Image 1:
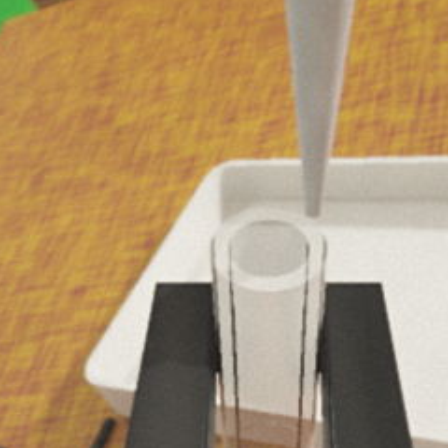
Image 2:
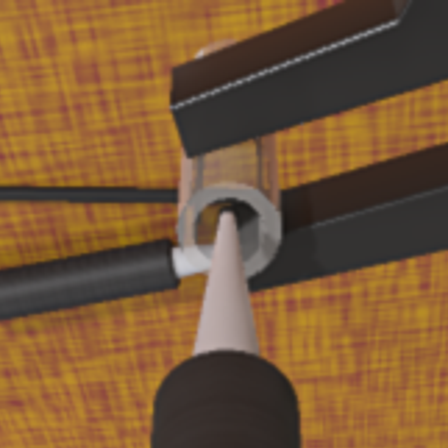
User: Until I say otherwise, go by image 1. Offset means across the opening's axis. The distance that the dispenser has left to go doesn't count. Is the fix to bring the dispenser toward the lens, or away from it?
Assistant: Away from the lens, 1.1 mm.

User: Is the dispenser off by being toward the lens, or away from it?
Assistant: Toward the lens, 1.1 mm.

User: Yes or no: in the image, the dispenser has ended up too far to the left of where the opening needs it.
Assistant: No
